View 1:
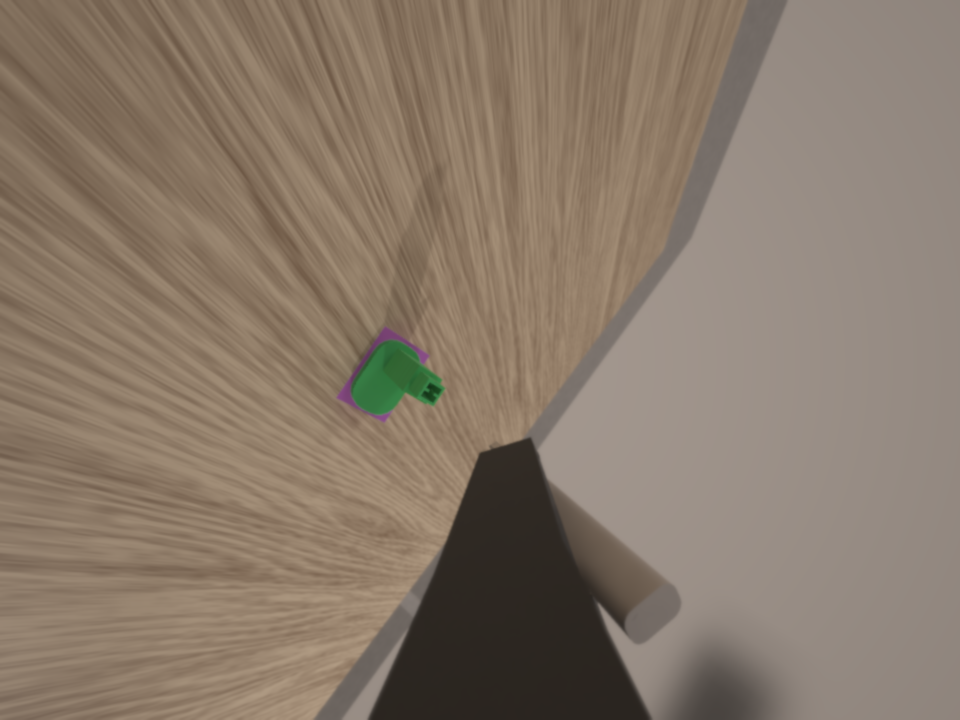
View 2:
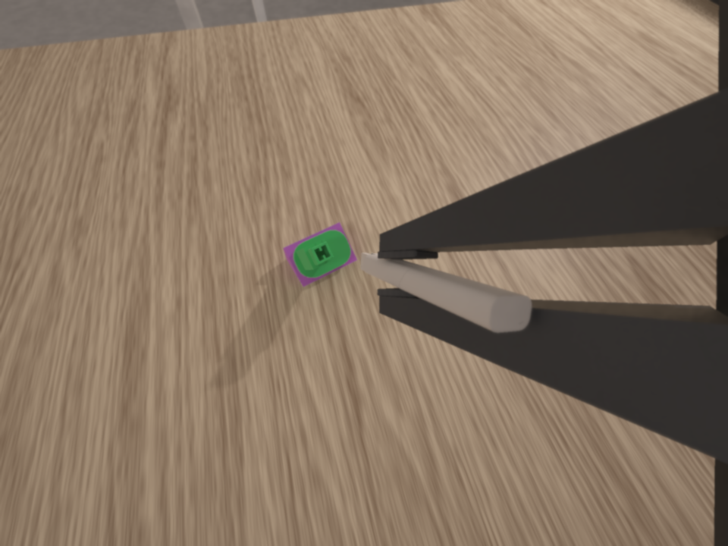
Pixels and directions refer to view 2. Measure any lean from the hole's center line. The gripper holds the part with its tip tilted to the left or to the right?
The tip is tilted to the left.

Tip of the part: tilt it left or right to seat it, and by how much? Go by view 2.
Right by 4°

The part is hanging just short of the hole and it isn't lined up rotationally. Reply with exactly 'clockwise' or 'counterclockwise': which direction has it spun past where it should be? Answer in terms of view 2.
clockwise

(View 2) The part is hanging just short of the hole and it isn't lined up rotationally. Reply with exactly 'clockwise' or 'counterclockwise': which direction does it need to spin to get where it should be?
counterclockwise

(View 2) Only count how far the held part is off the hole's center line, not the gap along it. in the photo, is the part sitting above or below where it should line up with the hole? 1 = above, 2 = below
2

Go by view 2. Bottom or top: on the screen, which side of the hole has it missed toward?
bottom

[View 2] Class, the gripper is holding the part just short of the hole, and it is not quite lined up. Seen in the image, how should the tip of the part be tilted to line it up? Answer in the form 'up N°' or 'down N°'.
down 10°

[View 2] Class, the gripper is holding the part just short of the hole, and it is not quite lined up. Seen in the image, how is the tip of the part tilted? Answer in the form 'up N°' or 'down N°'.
up 10°

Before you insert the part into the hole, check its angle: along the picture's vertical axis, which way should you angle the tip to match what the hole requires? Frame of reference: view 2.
Down

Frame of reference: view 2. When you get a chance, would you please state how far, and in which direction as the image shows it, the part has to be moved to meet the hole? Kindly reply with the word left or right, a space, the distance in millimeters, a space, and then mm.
left 4 mm

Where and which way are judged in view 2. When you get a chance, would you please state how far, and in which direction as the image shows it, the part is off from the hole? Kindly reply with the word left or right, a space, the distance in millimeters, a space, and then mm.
right 4 mm

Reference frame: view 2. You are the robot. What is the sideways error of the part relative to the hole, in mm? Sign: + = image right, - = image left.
+4 mm
